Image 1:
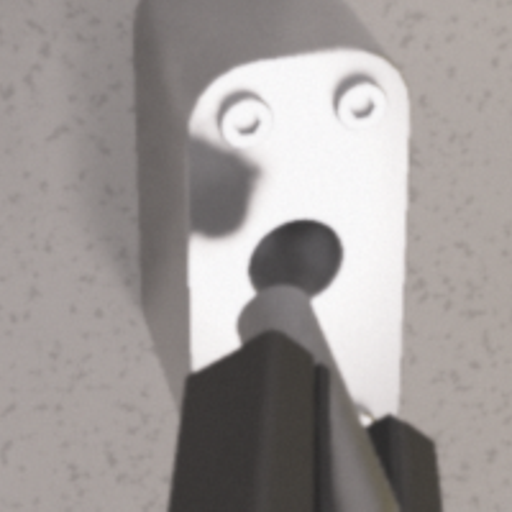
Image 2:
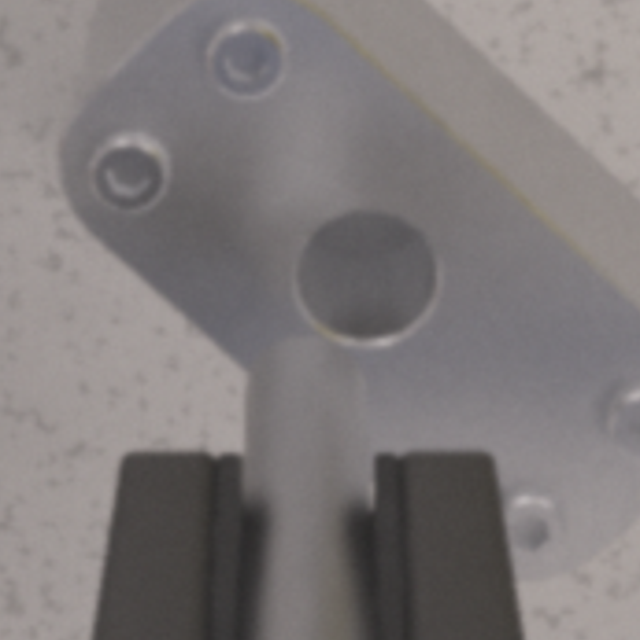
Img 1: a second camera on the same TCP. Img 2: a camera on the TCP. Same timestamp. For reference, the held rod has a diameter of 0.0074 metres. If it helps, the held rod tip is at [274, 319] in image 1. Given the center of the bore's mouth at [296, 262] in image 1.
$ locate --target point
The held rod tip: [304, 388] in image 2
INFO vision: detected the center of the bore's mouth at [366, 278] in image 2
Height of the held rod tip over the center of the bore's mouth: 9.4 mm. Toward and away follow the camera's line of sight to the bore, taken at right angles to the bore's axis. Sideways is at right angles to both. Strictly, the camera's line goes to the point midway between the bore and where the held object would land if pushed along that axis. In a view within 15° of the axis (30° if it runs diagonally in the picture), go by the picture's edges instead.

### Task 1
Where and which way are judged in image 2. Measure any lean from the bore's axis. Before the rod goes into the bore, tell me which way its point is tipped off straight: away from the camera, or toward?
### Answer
Toward
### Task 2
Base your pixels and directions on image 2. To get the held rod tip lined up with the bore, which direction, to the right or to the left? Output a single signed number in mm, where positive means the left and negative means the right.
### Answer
-4.1
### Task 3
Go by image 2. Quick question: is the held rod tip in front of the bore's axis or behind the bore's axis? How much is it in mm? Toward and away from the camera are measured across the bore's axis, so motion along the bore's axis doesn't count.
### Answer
2.7 mm behind
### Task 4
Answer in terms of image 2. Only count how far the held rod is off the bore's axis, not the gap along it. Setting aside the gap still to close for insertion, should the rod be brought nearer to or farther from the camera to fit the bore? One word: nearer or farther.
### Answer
nearer
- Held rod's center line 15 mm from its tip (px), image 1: [319, 436]
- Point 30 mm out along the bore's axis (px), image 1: [406, 471]
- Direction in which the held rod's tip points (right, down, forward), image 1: [-0.26, -0.39, 0.88]
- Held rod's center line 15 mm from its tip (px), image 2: [307, 537]
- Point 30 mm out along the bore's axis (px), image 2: [380, 533]
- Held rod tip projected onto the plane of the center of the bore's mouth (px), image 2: [304, 317]
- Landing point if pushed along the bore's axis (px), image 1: [247, 261]
